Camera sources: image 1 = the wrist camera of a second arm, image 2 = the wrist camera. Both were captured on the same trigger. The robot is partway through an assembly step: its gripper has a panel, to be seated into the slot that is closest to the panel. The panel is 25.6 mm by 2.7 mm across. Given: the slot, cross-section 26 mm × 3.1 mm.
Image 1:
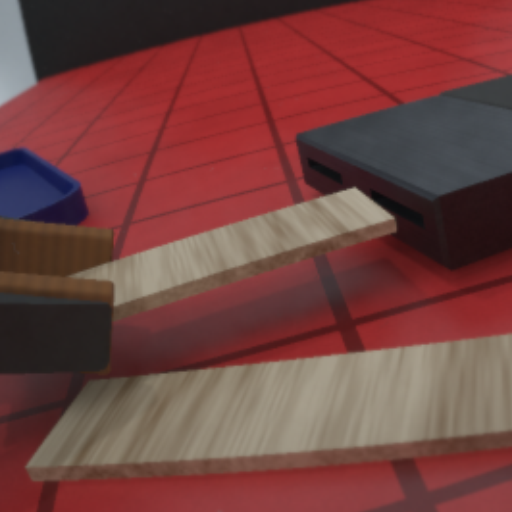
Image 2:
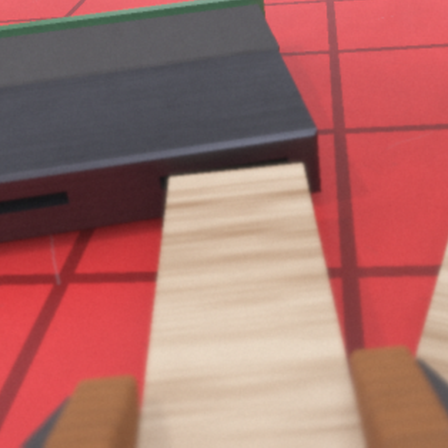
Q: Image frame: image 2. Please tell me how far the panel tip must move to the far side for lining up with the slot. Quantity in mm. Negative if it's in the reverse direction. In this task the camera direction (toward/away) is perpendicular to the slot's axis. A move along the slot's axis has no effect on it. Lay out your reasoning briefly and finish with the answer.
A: Image 2: tip at (236, 175), slot at (224, 173)
Image 1: tip at (375, 207), slot at (395, 207)
Let g be the gap along the axis, d the offset away from image 2's camera, and s the offset to the right in image 2
s ≈ 2.2 mm
In image 2 it looks 1.0 mm out along the axis: 0.52 g + 0.86 d - 0.01 s = 1.0
In image 1 it looks 3.9 mm out along the axis: 0.94 g + 0.09 d - 0.34 s = 3.9
Solving: g = 5.1 mm, d = -1.9 mm
So: 1.9

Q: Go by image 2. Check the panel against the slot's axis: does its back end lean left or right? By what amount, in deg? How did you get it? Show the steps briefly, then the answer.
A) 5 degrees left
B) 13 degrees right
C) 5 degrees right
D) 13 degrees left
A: Tip at (236, 175)
50 mm back along its center line: (247, 382)
If it were straight, that would be at (283, 377)
The difference has a component of 36.6 px left
At about 7.88 px/mm, that's 36.6 / 7.88 = 4.6 mm
Its back end leans asin(4.6 / 50) = 5° that way, so its tip points right
So: A

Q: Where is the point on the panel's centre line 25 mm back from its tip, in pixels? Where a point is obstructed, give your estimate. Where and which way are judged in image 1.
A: (256, 243)

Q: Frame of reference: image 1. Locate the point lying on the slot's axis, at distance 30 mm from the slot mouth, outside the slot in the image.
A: (259, 253)

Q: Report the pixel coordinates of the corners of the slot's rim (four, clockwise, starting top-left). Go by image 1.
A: (369, 188), (422, 214), (425, 229), (372, 201)

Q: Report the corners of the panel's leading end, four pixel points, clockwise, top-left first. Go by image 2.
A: (169, 176), (302, 162), (303, 174), (171, 188)

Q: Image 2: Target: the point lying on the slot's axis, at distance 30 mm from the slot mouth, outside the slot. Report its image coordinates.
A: (244, 268)

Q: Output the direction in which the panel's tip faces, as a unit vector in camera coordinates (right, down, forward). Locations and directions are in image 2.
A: [-0.05, -0.38, 0.92]

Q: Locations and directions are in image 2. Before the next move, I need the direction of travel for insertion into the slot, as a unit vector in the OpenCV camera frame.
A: [-0.14, -0.37, 0.92]

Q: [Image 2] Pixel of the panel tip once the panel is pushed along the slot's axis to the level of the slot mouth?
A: (233, 162)

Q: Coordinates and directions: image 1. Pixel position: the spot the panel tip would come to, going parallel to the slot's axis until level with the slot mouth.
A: (397, 200)

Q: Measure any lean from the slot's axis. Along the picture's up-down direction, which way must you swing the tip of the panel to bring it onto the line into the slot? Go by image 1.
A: Upward

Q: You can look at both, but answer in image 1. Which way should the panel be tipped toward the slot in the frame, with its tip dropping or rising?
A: rising

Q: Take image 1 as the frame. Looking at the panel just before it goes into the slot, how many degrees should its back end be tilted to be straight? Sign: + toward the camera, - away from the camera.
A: +5°
